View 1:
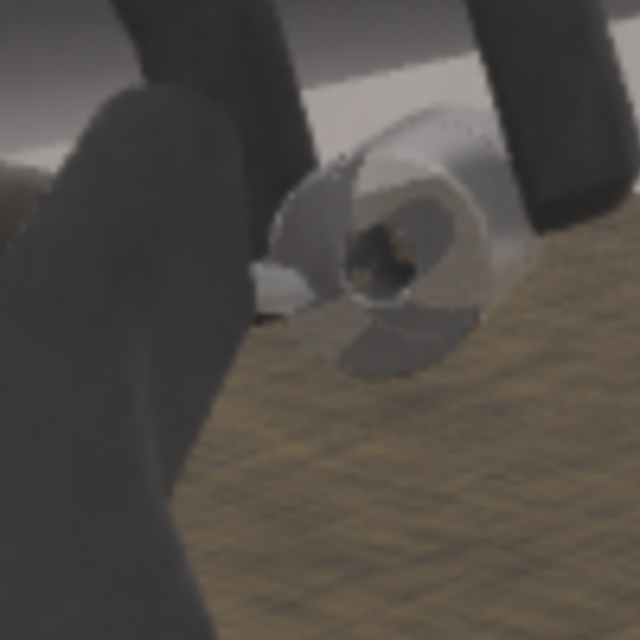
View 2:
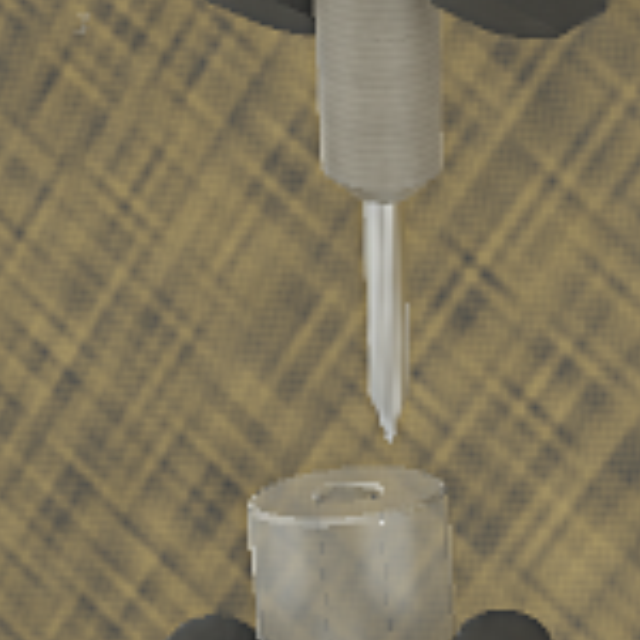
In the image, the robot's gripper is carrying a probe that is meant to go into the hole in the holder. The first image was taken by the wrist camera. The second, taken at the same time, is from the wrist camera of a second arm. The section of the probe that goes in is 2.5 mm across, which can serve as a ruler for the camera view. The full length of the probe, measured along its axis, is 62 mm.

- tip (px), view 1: (312,296)
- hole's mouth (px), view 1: (378,265)
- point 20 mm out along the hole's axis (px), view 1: (297,329)
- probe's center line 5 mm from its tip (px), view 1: (272,289)
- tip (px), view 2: (390,439)
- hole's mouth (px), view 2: (347,491)
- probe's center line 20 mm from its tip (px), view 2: (382,169)
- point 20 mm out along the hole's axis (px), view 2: (322,197)
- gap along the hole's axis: 0.4 cm
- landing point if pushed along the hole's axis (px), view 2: (394,490)
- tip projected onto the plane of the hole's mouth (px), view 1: (326,285)
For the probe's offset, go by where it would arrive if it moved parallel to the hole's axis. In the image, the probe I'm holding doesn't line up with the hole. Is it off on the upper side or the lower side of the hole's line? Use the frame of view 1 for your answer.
lower
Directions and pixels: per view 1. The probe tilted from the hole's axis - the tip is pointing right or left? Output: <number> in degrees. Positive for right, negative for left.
+12.2
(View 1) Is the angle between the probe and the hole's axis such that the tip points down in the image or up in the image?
down
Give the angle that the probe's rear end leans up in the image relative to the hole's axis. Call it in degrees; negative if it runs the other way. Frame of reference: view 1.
+13.2
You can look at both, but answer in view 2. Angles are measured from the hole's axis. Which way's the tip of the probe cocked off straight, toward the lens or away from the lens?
Away
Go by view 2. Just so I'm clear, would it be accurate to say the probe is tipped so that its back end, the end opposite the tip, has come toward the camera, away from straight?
Yes
